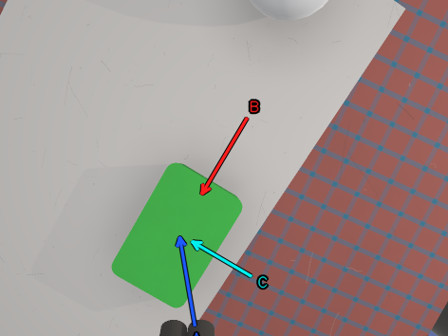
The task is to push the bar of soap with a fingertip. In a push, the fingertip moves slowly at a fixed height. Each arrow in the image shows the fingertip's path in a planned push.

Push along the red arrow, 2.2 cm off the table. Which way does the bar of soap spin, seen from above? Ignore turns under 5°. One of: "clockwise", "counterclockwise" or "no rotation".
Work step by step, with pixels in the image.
The push goes from (246, 118) to (202, 193).
In the image, it goes mostly down.
The center of mass is at (178, 233).
The push's line passes through the center of mass.
Pushing down, through the center of mass, slides it with almost no turn.
Answer: no rotation
